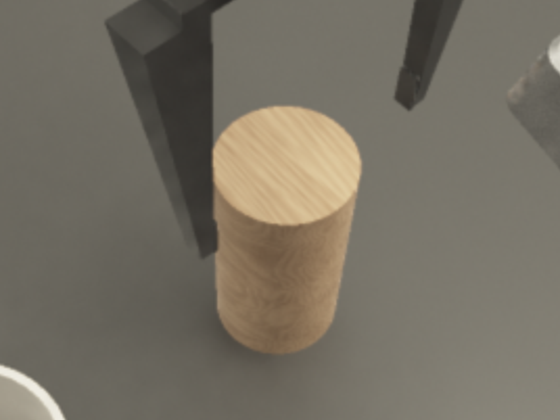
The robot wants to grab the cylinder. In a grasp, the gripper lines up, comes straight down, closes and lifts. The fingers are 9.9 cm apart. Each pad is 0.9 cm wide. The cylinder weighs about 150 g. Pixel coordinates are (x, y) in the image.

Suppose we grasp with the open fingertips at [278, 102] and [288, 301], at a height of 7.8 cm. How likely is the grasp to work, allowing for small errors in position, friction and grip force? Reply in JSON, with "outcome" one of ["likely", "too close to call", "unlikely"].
{"outcome": "likely"}
